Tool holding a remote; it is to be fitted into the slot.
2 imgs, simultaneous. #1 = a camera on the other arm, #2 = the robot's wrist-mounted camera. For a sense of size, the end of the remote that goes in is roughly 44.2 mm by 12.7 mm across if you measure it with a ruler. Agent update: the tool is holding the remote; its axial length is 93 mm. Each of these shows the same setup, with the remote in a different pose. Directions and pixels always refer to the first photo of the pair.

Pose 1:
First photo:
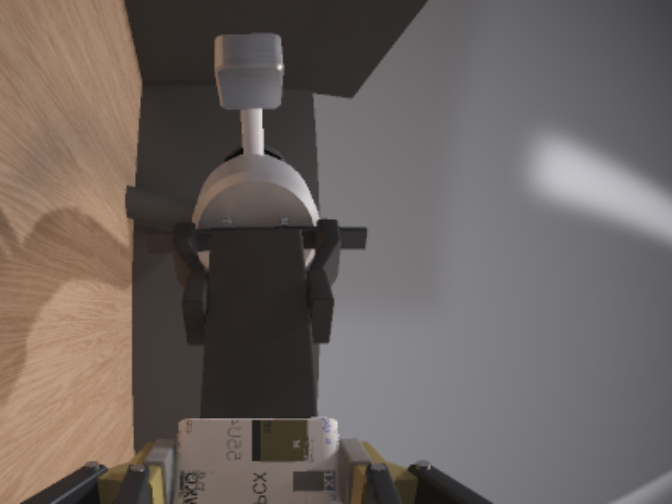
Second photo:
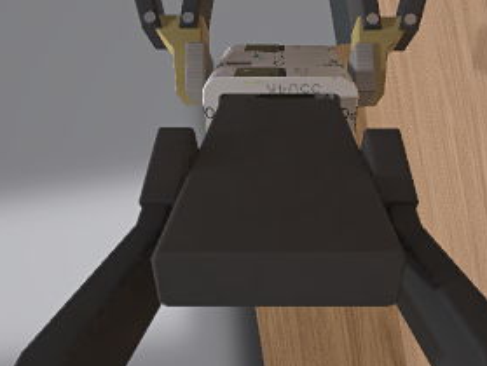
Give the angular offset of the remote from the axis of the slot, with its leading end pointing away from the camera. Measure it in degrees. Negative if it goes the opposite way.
0

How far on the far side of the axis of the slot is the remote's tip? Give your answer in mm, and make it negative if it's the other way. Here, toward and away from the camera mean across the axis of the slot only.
0.0

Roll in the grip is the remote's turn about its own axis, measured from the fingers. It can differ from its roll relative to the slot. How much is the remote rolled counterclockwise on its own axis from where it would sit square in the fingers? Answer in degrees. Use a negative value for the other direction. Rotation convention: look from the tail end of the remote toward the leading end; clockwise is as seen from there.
0

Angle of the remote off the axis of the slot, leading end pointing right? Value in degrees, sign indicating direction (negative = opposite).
0
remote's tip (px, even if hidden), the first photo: [258, 423]
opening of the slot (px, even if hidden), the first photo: [258, 428]
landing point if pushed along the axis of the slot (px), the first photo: [258, 428]

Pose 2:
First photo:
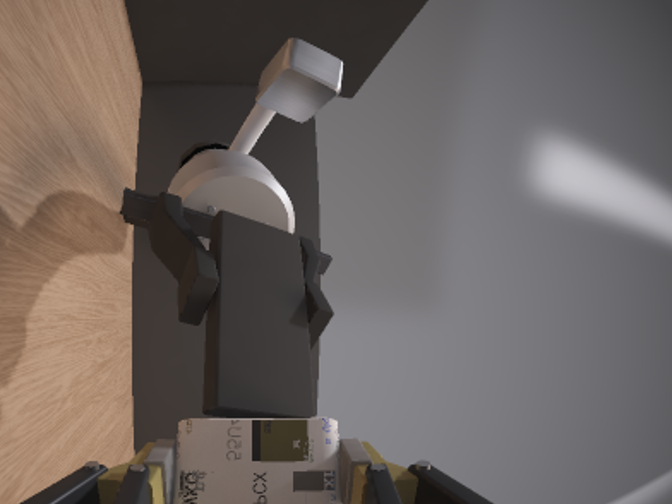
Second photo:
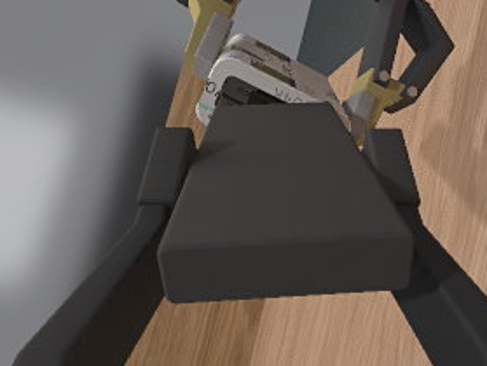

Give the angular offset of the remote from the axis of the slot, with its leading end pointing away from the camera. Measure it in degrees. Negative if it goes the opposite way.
2

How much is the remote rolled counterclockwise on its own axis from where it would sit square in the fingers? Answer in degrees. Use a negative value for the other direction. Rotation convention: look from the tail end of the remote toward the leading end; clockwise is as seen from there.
2

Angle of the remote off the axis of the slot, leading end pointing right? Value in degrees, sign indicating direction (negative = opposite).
0
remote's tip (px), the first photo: [260, 418]
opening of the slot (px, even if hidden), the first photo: [258, 428]
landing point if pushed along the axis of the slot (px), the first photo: [260, 428]

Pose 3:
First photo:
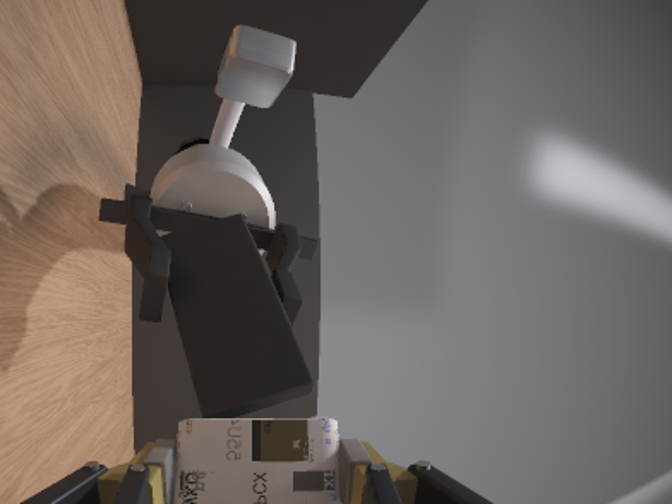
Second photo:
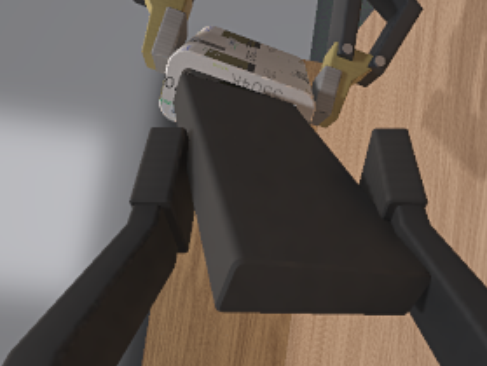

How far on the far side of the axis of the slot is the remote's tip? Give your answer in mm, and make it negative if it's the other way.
-2.6

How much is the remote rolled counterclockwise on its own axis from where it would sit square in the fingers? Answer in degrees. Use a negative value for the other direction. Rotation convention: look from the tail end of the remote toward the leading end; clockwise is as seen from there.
-21

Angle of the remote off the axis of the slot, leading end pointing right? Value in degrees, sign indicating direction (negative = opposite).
18
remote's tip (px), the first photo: [260, 405]
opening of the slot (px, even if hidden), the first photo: [258, 428]
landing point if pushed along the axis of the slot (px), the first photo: [260, 426]

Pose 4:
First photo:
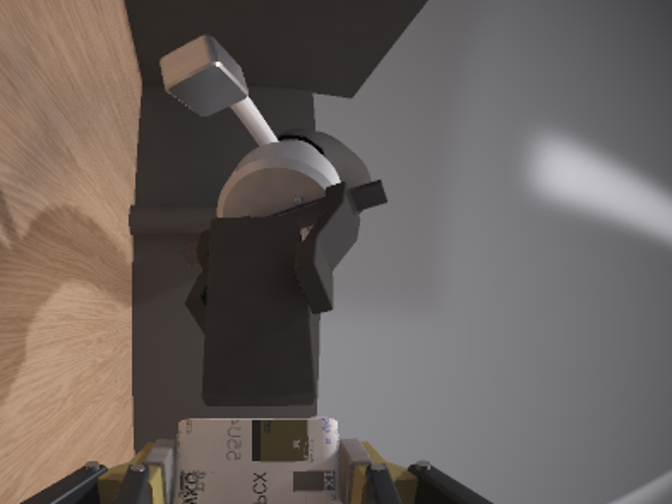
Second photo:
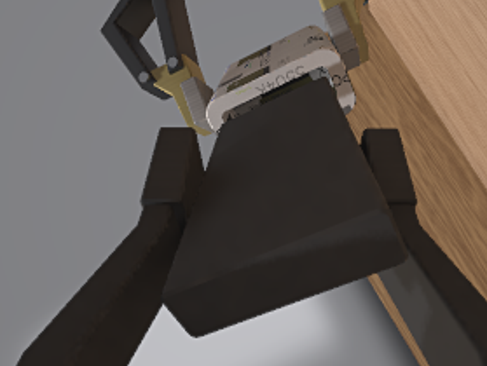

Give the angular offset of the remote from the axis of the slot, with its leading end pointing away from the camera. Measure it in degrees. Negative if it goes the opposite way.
0

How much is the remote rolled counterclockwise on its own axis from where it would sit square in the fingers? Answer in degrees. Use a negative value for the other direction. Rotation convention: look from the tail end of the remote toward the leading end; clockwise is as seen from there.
26

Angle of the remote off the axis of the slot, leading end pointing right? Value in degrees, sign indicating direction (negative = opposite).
0
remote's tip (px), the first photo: [259, 401]
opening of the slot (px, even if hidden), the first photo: [258, 428]
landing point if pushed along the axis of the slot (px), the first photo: [259, 428]
